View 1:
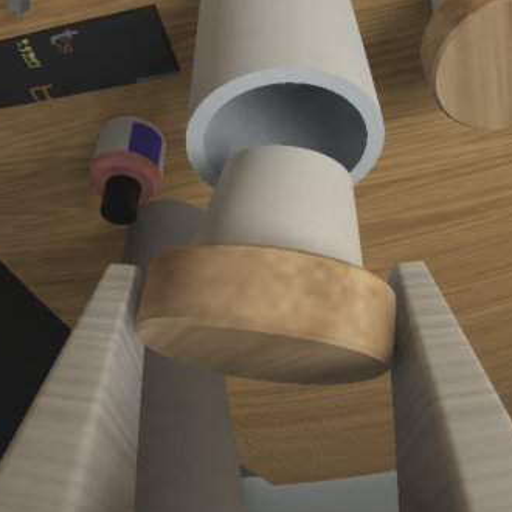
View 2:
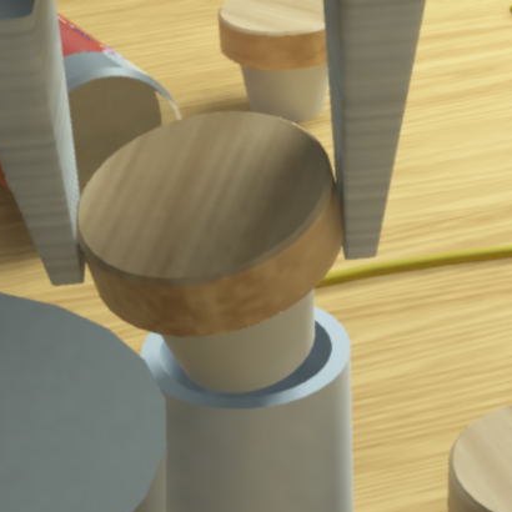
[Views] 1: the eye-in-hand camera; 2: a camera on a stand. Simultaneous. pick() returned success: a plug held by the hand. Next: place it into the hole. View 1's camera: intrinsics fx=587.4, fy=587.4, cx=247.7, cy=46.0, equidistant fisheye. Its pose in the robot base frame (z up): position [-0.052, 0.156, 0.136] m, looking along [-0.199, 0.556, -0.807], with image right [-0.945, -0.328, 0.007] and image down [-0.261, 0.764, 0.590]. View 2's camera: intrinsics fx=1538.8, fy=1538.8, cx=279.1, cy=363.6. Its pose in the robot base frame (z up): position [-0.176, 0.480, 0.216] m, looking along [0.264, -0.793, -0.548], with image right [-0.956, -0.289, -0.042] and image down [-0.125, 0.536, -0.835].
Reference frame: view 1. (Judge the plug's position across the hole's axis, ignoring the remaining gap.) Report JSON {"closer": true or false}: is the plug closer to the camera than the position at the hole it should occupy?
{"closer": false}
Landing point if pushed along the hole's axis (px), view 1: (286, 162)

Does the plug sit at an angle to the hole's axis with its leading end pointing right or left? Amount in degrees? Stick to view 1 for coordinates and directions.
Right, 10 degrees

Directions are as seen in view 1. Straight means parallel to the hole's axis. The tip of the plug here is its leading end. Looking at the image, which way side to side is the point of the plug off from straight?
Right
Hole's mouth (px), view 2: (245, 348)
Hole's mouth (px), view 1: (285, 145)
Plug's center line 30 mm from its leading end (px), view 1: (267, 317)
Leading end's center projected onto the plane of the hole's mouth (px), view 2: (247, 363)
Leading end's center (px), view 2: (246, 341)
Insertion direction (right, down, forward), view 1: [-0.01, -0.59, 0.81]
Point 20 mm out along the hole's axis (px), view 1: (291, 222)
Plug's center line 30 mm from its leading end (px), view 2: (211, 226)
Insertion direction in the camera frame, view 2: [0.04, 0.84, 0.55]
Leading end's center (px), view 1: (287, 180)

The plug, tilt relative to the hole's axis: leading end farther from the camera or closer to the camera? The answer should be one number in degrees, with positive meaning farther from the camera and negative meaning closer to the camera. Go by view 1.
-11

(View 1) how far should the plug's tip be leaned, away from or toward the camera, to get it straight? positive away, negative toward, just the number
+11°
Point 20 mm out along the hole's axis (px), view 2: (239, 261)

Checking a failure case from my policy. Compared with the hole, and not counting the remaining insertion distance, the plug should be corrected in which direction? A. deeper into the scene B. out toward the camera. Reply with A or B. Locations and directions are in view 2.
A
